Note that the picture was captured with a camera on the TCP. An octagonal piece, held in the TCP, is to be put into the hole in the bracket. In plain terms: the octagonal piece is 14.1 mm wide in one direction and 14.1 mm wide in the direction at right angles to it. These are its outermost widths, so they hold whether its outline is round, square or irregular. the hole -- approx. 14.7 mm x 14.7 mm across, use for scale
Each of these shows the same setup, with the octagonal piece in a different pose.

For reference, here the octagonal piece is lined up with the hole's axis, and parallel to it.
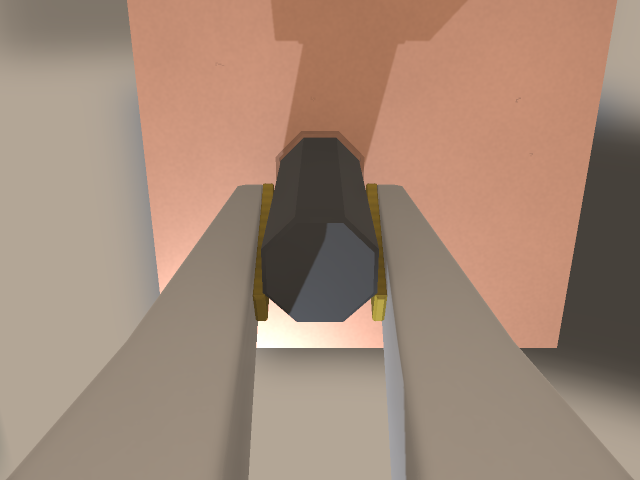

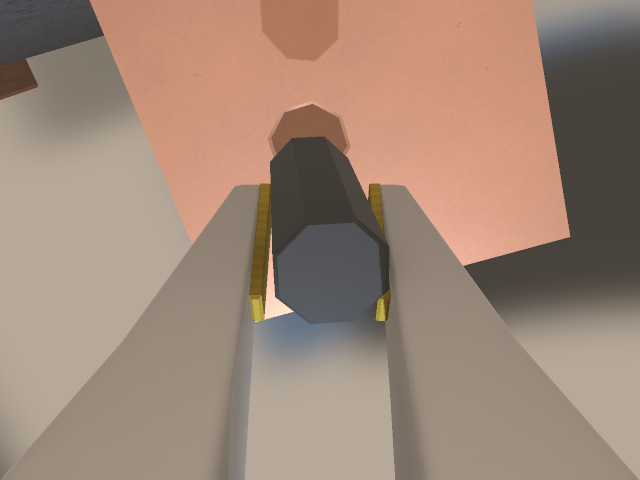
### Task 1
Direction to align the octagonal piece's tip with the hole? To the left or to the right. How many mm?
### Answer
Left, 0.3 mm

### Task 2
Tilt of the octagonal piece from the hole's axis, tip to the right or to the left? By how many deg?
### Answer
Left, 4.7°

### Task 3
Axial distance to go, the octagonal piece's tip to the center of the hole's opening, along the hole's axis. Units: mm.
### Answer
Hard to tell when looking along the axis: probably 14 to 28 mm. A look from the side would help.
